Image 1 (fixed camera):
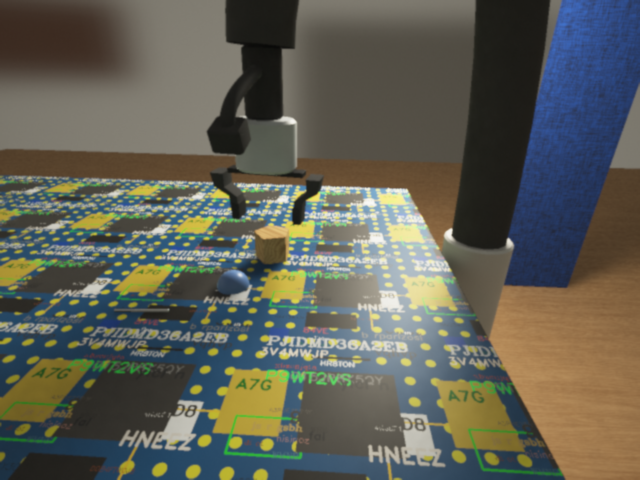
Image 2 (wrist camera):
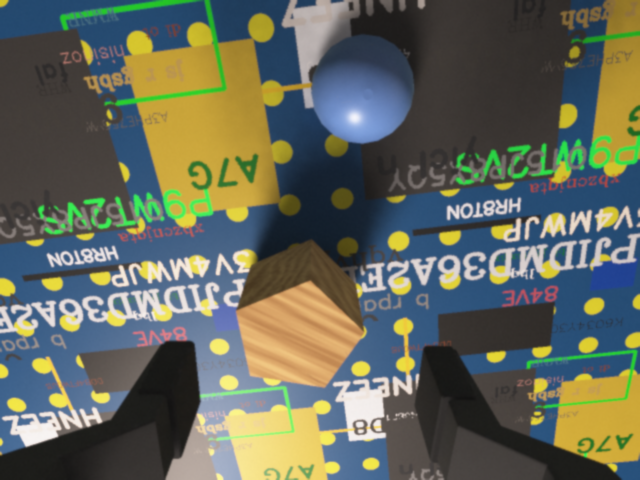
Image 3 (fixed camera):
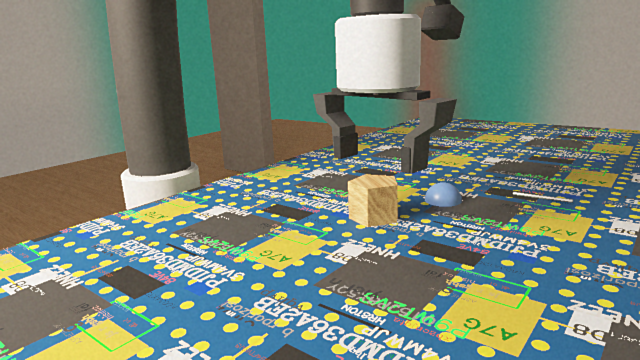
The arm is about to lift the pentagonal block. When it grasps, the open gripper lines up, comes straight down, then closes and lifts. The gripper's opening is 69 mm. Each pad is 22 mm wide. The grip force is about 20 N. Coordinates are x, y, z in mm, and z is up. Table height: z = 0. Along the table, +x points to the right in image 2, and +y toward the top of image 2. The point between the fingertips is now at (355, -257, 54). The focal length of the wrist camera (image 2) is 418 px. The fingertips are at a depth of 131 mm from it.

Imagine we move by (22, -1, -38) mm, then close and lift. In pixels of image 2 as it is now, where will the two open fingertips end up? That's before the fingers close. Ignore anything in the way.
(278, 309) and (450, 313)

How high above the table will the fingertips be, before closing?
15 mm

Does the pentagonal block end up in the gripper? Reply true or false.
false

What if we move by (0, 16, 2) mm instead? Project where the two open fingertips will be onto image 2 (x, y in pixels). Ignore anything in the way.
(190, 333) and (424, 338)

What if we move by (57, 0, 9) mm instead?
(386, 392) and (618, 396)
